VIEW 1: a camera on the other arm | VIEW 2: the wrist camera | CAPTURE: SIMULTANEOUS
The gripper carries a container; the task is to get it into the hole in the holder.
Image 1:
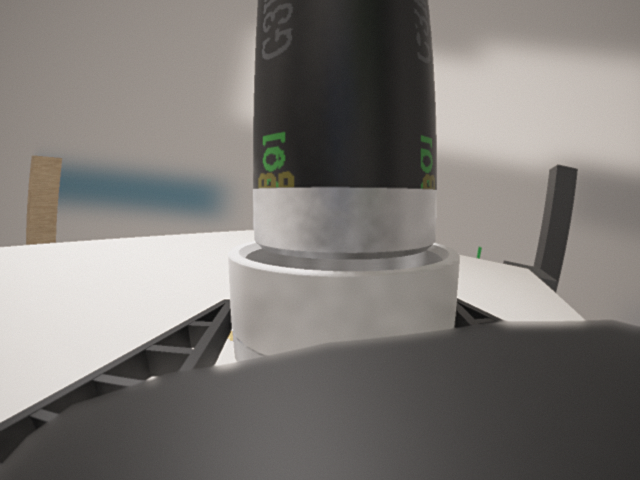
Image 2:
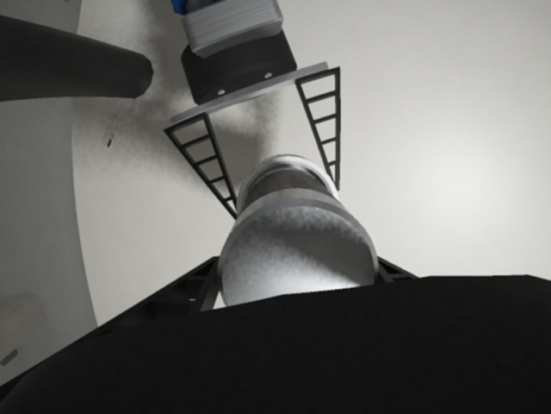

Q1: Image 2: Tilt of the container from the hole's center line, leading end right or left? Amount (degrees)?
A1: 0 degrees

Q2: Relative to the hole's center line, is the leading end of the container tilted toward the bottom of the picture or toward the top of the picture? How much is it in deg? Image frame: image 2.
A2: 0 degrees

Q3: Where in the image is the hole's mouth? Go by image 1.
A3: [343, 248]

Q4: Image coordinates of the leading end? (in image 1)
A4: [344, 244]

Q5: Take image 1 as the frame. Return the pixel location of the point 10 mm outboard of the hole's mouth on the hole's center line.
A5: [344, 215]

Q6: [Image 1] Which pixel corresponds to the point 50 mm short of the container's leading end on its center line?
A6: [344, 81]

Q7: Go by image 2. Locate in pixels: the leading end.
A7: [287, 207]

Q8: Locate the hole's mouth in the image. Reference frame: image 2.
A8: [288, 208]

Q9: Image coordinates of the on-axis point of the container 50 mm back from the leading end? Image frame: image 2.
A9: [291, 228]

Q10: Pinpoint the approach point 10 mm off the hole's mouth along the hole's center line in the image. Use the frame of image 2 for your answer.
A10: [288, 211]

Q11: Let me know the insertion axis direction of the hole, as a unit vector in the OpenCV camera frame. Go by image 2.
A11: [0.00, -0.21, 0.98]

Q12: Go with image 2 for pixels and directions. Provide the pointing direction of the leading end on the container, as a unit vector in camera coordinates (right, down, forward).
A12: [0.00, -0.21, 0.98]

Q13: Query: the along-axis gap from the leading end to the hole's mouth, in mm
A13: 1.5 mm

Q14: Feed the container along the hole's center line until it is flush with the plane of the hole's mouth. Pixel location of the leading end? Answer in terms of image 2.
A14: [287, 207]

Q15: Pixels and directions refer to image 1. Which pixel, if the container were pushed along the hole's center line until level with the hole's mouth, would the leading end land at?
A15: [344, 248]

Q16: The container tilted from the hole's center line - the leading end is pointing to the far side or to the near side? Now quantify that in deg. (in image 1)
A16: 0 degrees
